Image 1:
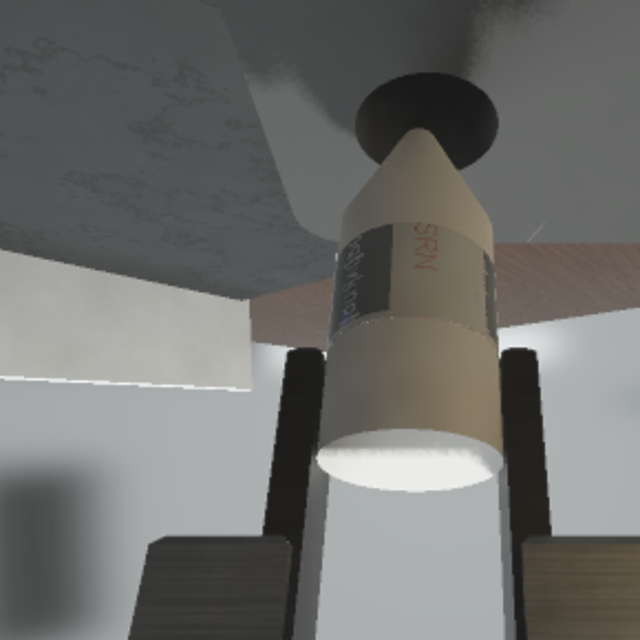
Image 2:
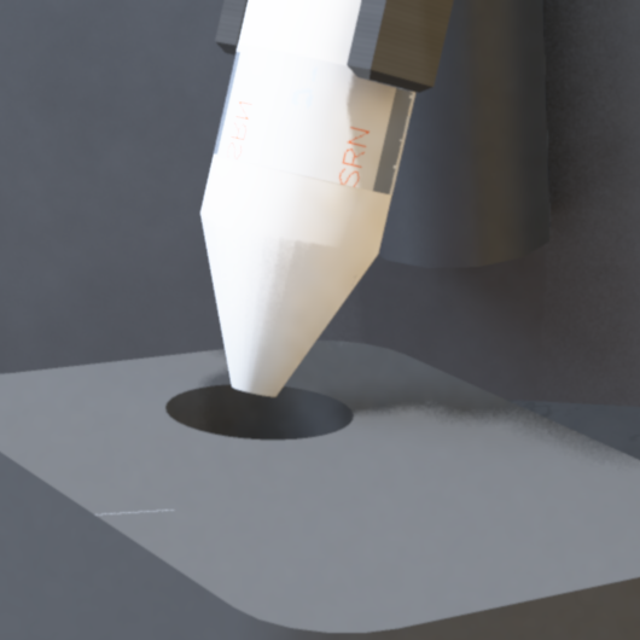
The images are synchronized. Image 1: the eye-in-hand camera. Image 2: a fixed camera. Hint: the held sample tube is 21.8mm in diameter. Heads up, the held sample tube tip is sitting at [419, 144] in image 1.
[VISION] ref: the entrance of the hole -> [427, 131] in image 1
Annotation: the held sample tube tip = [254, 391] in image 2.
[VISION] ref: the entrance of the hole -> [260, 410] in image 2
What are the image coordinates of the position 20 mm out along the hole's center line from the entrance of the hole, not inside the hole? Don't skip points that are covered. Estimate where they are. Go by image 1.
[432, 249]

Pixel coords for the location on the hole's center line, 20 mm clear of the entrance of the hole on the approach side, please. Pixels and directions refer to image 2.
[269, 250]

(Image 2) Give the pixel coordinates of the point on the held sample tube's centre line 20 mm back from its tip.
[290, 230]

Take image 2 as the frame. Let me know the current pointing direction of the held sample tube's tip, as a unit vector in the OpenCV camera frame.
[-0.23, 0.97, 0.05]

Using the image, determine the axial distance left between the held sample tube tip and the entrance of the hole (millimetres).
2.1 mm

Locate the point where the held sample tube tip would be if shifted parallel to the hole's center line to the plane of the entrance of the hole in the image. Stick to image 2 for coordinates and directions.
[253, 408]

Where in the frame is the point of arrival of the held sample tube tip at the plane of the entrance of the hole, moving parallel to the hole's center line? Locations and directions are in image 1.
[418, 132]

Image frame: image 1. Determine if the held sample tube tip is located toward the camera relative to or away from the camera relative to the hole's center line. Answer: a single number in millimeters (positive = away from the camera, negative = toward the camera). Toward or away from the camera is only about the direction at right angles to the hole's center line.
0.1

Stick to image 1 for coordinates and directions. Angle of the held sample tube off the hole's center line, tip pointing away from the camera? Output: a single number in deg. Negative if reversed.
14

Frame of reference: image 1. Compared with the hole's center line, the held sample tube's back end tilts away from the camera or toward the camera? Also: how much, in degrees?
toward, 14°
